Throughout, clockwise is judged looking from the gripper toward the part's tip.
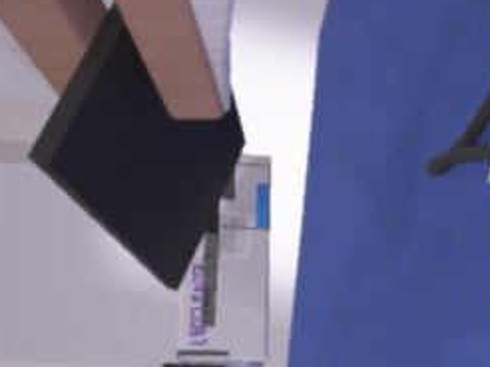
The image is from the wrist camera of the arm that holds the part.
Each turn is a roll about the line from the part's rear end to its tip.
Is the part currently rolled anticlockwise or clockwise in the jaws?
Clockwise
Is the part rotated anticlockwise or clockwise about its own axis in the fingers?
Clockwise
